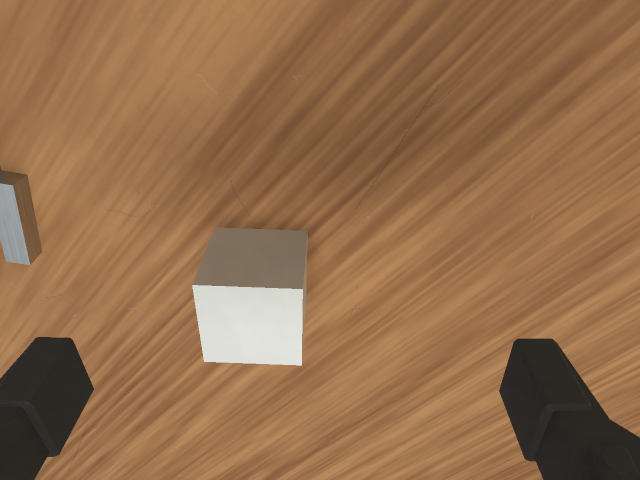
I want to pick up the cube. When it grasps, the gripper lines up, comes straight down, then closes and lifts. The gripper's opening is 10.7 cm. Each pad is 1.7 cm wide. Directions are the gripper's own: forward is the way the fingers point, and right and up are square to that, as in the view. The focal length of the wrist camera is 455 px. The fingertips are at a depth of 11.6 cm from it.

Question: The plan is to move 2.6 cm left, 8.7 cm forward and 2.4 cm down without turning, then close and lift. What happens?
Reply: It's held firmly, and lifts cleanly.

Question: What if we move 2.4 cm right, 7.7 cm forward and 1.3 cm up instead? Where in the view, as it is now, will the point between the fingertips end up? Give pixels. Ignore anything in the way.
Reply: (368, 185)
